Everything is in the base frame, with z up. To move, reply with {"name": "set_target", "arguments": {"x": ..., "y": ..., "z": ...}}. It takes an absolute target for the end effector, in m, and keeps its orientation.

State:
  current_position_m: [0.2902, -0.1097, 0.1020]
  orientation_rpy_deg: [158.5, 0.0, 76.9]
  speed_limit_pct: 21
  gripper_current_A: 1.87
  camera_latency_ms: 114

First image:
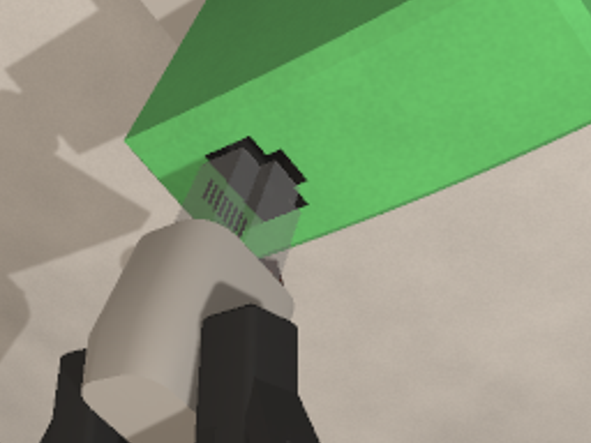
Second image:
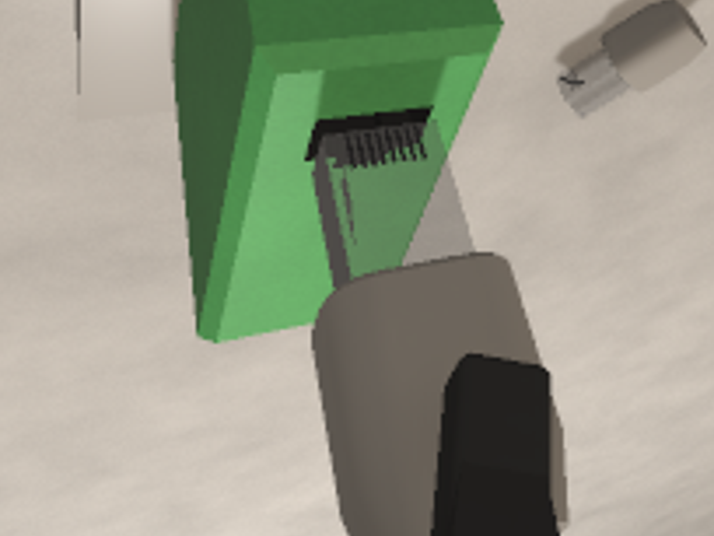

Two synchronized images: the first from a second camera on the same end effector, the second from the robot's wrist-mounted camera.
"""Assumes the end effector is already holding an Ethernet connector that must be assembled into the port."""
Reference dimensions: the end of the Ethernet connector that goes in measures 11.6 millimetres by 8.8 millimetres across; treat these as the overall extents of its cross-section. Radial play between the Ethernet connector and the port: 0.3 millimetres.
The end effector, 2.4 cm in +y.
{"name": "set_target", "arguments": {"x": 0.2902, "y": -0.0857, "z": 0.1020}}

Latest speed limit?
21%

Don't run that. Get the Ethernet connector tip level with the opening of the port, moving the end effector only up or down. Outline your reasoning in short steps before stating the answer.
Now at [0.2902, -0.1097, 0.1020]
Move by [0.0000, 0.0000, -0.0015]
x: 0.2902 + 0.0000 = 0.2902
y: -0.1097 + 0.0000 = -0.1097
z: 0.1020 - 0.0015 = 0.1005
So: {"name": "set_target", "arguments": {"x": 0.2902, "y": -0.1097, "z": 0.1005}}
